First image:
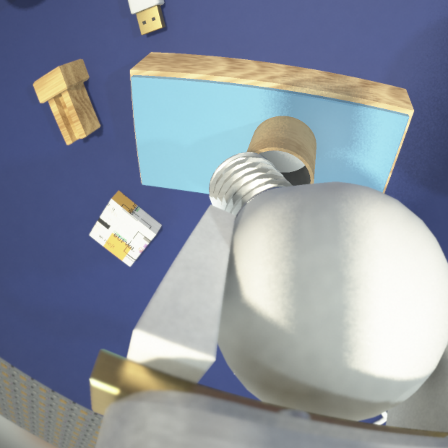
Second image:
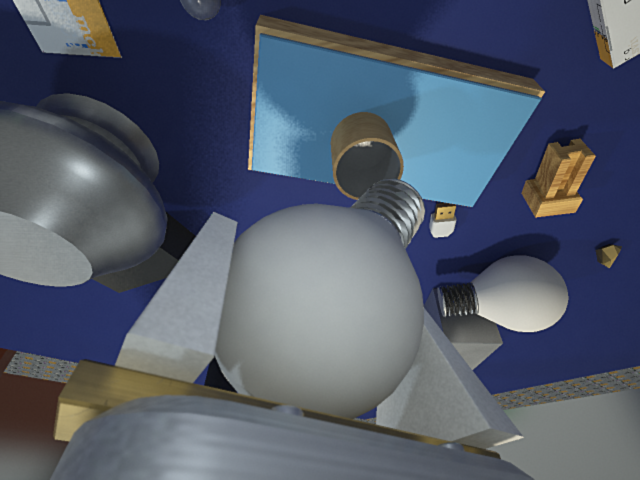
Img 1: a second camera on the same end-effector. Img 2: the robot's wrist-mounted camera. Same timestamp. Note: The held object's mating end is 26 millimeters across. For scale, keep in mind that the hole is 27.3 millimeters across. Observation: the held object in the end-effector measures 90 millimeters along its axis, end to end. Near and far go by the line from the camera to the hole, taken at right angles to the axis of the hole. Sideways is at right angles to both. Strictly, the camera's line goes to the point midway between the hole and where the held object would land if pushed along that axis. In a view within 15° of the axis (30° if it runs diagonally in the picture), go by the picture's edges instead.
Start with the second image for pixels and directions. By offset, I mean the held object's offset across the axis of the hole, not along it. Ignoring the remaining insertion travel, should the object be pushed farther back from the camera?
No.
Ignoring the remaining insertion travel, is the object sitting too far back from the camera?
Yes.
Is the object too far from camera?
Yes
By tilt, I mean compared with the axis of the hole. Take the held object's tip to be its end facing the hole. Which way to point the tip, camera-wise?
Toward the camera.
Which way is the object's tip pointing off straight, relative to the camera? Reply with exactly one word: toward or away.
away
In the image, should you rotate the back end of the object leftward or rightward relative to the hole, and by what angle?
Rightward, 30°
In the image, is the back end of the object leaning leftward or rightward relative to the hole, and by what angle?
Leftward, 30°
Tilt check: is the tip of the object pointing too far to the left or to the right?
right
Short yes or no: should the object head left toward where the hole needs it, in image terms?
Yes
